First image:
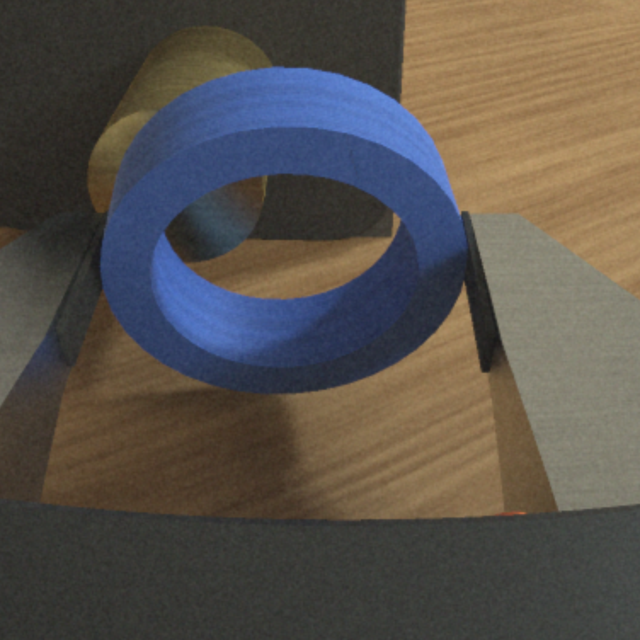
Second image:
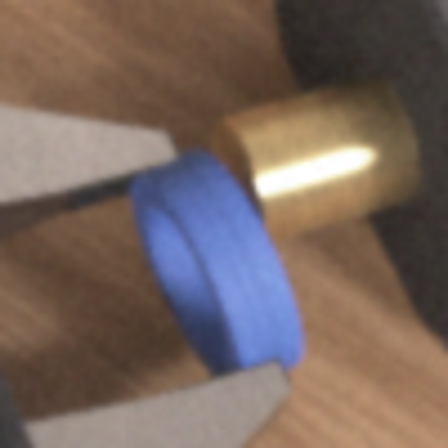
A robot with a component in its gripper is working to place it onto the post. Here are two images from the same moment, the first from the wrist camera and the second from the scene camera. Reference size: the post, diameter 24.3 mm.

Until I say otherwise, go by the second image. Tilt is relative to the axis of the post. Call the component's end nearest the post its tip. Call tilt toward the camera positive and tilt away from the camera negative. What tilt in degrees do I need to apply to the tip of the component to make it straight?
-4°

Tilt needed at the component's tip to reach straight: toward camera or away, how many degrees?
Away, 4°

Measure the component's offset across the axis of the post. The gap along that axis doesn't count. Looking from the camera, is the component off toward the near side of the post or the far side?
Near side

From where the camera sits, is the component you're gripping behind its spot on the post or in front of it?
In front

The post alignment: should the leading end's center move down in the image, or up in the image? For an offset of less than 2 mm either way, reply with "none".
up

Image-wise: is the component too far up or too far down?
Too far down

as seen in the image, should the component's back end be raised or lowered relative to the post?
it should be raised.

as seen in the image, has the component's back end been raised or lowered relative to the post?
it's been lowered.
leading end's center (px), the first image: (281, 213)
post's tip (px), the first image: (173, 189)
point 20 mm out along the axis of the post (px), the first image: (142, 280)
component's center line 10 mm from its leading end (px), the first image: (284, 267)
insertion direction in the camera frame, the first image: [0.00, -0.49, 0.87]
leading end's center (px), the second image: (245, 256)
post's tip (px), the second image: (237, 182)
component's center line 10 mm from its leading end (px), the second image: (196, 279)
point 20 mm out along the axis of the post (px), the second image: (137, 212)
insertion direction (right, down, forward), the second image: [0.94, -0.23, 0.26]
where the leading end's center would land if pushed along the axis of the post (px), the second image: (269, 249)
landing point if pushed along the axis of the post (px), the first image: (283, 194)

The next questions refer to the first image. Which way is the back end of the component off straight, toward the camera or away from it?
Away from the camera, by 5°.

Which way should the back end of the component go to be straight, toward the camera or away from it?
Toward the camera, by 5°.
